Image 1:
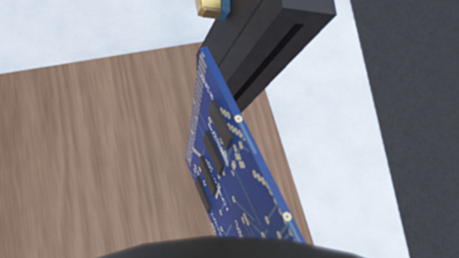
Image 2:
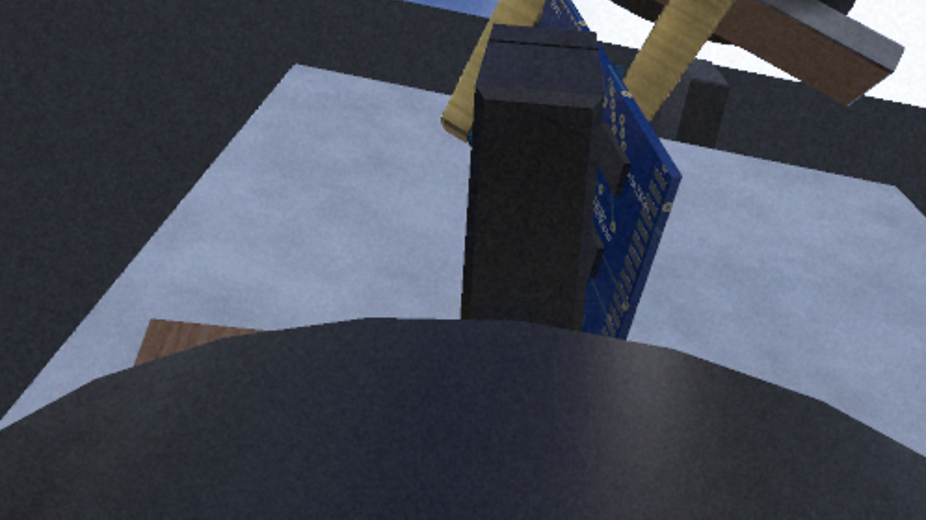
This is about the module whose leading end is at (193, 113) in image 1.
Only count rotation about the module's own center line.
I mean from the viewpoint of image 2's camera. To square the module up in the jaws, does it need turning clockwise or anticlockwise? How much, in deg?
clockwise, 14°
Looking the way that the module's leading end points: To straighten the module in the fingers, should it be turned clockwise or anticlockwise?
anticlockwise
